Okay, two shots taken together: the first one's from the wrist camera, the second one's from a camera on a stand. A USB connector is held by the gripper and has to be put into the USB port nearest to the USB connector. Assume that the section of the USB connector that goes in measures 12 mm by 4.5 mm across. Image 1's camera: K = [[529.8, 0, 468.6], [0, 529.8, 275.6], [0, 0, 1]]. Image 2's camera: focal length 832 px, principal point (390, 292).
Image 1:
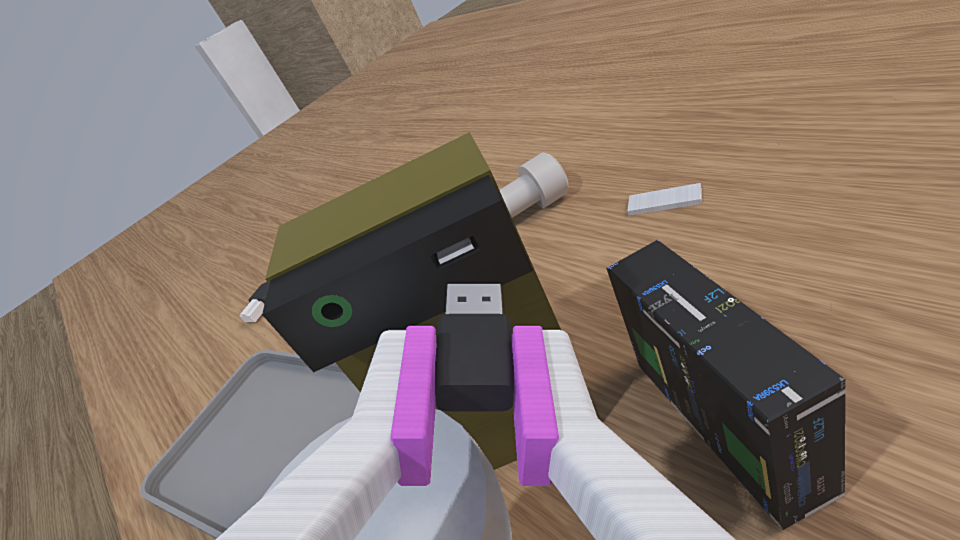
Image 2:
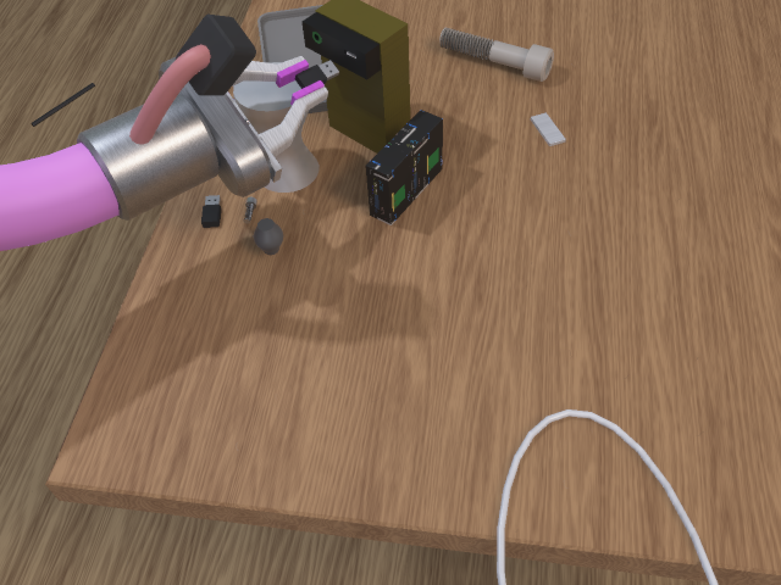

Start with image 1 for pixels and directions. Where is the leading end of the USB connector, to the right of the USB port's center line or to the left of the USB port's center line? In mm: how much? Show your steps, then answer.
Tip at (474, 291), USB port at (455, 253)
Gap along the axis ≈ 18.9 mm
Pushed straight in, it lands at (460, 249)
Its miss has a component of 6.4 px to the right
Scale that way ≈ 3.88 px/mm
Offset = 6.4 / 3.88 = 1.6 mm
Final answer: 1.6 mm right
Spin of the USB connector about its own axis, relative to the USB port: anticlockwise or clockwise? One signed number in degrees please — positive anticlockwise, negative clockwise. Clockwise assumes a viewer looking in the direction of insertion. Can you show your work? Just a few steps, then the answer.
Across its tip, its midline runs from (447, 291) to (500, 291)
Matched to the USB port, that would run from (450, 299) to (498, 282)
So it's rolled about 23° clockwise
Final answer: -23
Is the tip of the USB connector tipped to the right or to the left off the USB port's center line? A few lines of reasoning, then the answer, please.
Tip at (474, 291)
30 mm back along its center line: (474, 392)
If it were straight, that would be at (504, 384)
The difference has a component of 30.8 px to the left
At about 5.49 px/mm, that's 30.8 / 5.49 = 5.6 mm
Its tail end leans asin(5.6 / 30) = 11° that way, so its tip points to the right
Final answer: right
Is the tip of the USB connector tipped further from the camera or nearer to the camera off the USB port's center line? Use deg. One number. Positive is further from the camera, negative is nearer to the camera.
-1
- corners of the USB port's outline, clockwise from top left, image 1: (429, 256), (473, 235), (480, 250), (437, 270)
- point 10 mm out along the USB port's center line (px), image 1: (461, 273)
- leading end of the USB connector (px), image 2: (334, 67)
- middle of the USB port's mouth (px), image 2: (350, 54)
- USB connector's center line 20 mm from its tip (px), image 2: (313, 77)
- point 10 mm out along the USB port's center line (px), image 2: (341, 61)
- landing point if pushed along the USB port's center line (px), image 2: (351, 55)
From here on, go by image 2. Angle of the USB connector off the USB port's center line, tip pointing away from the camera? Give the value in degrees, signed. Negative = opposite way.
-7
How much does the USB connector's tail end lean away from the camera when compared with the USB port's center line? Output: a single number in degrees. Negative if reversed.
7
